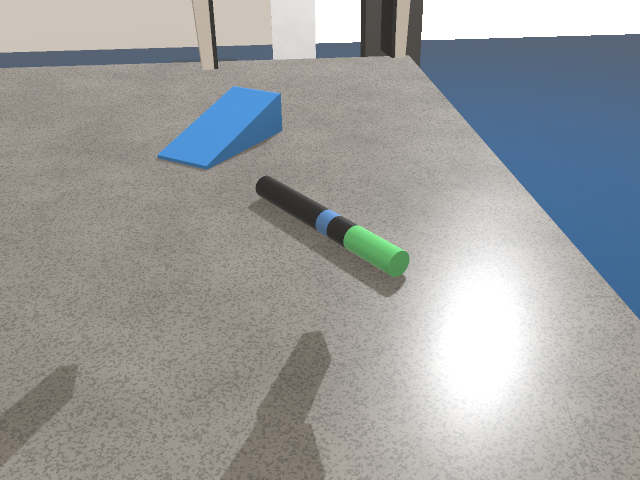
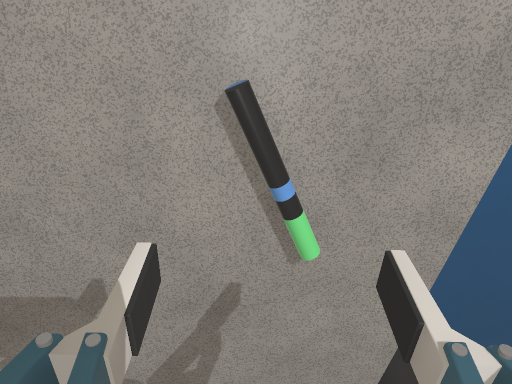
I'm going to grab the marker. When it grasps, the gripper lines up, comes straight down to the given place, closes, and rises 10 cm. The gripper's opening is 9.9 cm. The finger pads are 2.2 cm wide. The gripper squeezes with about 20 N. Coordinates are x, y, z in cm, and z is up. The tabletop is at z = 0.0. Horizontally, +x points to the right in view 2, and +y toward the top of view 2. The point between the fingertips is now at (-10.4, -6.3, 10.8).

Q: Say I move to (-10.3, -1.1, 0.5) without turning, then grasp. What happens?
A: It's held firmly, and lifts cleanly.

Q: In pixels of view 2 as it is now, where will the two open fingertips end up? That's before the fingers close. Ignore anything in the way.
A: (187, 84) and (349, 90)

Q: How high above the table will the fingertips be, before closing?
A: 0.5 cm
